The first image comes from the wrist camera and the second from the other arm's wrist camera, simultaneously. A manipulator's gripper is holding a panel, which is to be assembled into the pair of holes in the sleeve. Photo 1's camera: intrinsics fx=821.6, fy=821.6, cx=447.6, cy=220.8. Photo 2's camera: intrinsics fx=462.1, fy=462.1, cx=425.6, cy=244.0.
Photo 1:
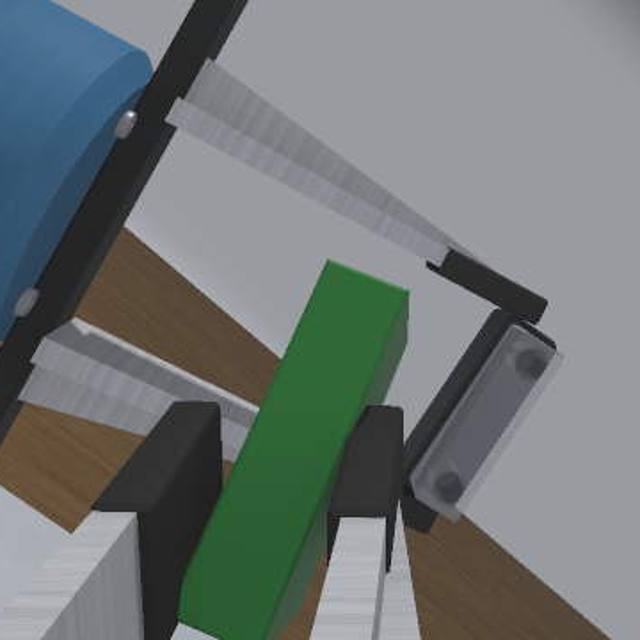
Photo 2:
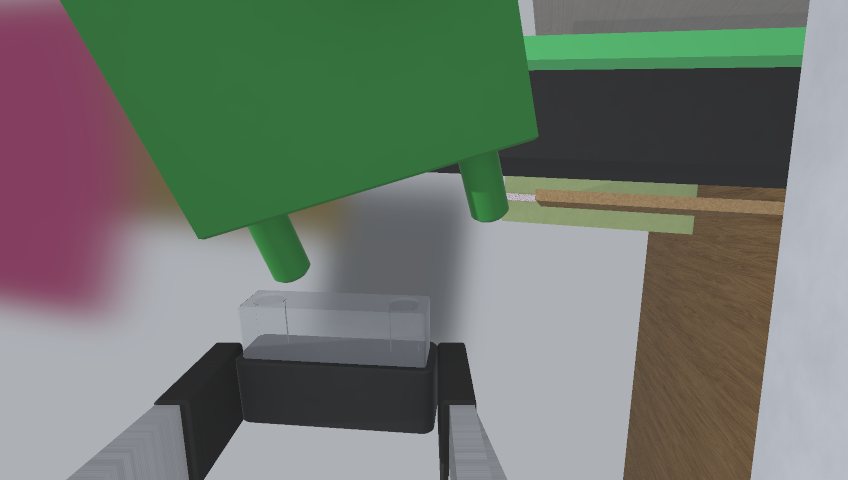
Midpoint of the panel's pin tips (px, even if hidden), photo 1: (329, 461)
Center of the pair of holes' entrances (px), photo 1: (490, 426)
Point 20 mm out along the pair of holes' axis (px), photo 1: (515, 459)
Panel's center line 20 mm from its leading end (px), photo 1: (316, 453)
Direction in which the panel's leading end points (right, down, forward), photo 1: [-0.05, 0.32, 0.95]
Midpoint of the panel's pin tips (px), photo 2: (392, 245)
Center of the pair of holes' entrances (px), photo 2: (335, 301)
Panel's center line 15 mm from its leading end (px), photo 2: (352, 132)
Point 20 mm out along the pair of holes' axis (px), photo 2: (328, 196)
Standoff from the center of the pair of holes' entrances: 18.2 mm
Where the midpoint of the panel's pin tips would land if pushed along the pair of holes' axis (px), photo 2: (395, 371)
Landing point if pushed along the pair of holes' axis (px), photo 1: (330, 430)
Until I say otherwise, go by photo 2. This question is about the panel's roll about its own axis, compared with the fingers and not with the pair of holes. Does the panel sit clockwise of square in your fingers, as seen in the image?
Yes
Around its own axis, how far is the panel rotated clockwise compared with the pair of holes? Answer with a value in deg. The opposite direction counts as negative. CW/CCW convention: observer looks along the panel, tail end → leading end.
-11.7
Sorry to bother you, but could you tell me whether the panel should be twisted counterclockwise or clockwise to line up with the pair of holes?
Clockwise
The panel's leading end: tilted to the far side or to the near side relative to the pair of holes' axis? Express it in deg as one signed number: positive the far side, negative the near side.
10.8
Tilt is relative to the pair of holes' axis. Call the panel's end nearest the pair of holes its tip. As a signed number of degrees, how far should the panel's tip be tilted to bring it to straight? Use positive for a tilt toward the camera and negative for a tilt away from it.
+10.8°
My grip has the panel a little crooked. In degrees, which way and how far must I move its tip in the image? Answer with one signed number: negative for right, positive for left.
16.6°
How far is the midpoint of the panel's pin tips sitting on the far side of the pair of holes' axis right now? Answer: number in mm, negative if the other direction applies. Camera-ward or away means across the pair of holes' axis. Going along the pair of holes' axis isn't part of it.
-26.7
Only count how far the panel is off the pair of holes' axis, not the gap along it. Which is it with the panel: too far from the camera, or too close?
Too close to the camera, 26.7 mm.
